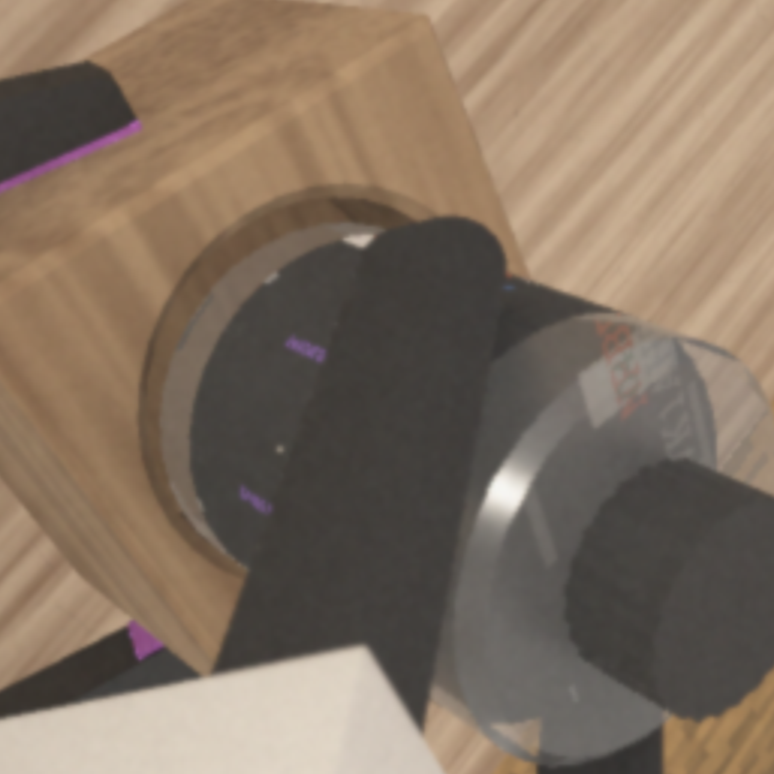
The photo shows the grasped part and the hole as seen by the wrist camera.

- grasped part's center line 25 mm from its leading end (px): (441, 459)
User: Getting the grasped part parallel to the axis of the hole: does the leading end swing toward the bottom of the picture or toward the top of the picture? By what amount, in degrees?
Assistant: down, 1 degree
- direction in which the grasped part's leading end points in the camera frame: [-0.72, -0.33, 0.61]
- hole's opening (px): (340, 394)
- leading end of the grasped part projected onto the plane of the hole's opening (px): (313, 394)
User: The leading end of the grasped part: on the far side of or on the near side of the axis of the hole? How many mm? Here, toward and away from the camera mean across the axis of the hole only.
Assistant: near side, 3.9 mm
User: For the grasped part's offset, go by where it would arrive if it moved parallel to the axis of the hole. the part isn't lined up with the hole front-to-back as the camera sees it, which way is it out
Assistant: forward, toward the camera
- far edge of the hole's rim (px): (470, 455)
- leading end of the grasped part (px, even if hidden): (325, 399)
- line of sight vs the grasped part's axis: 37 degrees
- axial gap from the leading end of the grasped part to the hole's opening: 2.9 mm
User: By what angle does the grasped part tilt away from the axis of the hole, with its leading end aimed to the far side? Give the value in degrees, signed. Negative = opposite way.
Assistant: -1
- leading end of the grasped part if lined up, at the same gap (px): (352, 399)
